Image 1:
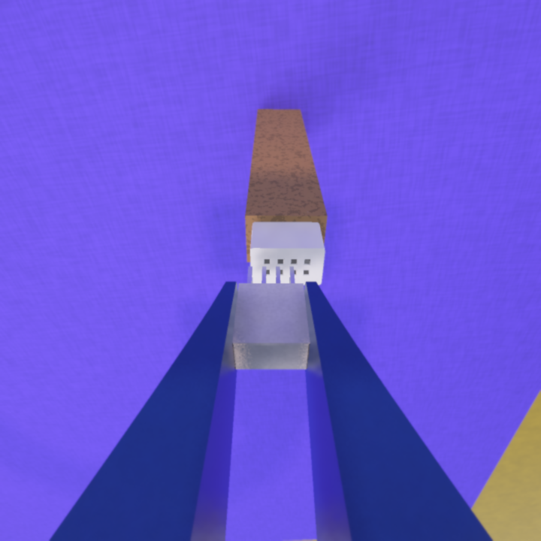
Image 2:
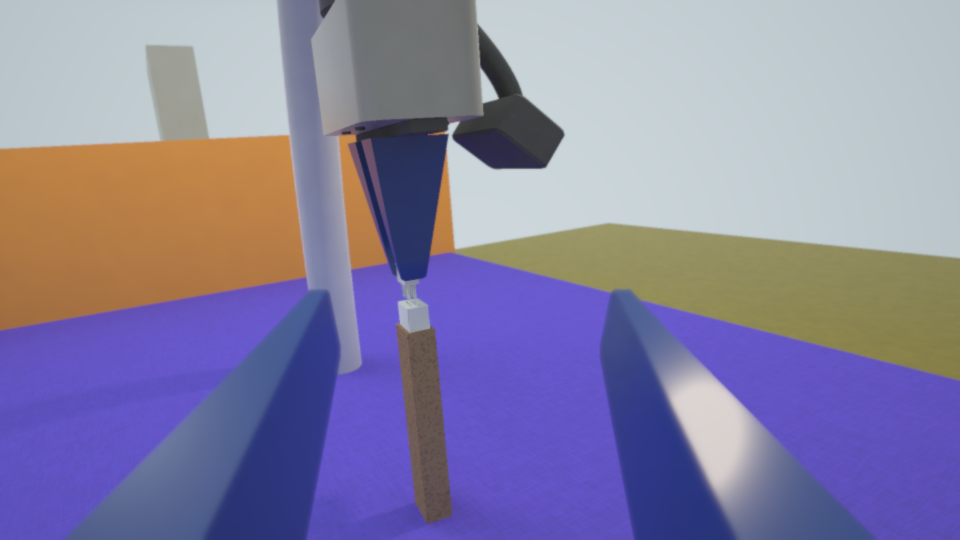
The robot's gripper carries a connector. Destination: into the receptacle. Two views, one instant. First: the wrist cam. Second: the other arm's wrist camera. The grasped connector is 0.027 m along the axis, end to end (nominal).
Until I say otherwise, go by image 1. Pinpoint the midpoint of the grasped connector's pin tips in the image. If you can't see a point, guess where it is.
(271, 273)
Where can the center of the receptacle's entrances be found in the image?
(286, 267)
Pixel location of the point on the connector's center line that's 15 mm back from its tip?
(271, 314)
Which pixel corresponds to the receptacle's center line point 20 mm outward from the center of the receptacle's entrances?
(290, 321)
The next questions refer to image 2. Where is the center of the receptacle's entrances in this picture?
(412, 303)
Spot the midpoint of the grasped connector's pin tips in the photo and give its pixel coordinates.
(409, 297)
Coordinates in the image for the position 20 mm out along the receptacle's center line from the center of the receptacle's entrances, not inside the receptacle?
(409, 268)
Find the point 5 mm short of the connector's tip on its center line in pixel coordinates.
(408, 289)
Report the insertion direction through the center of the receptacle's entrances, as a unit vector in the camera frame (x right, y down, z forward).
[0.07, 0.97, 0.22]
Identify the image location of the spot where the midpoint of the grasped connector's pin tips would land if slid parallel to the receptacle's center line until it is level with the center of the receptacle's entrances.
(410, 301)
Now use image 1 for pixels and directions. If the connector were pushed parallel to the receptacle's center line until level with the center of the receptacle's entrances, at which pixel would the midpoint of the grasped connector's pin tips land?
(271, 267)
